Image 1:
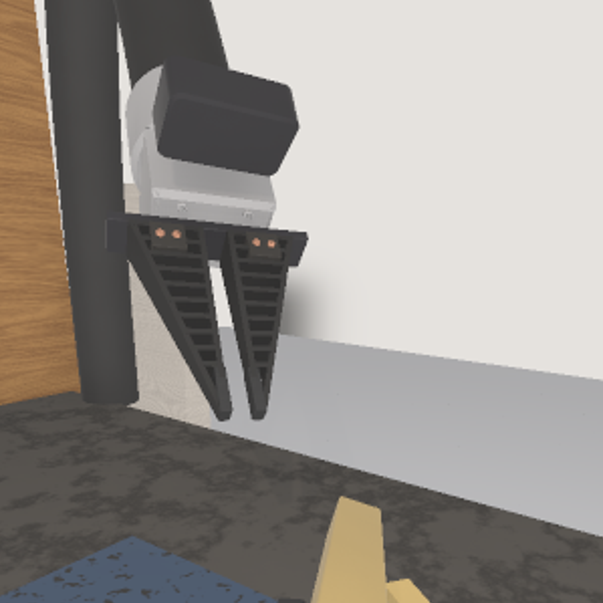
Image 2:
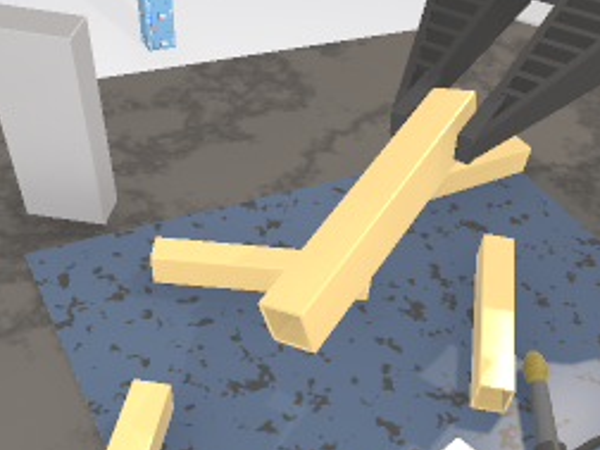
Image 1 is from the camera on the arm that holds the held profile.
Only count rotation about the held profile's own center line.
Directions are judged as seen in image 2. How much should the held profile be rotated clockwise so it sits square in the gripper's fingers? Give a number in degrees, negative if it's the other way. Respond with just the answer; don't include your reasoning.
14
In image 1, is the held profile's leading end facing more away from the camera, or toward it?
Away
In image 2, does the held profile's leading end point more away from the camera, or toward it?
Toward
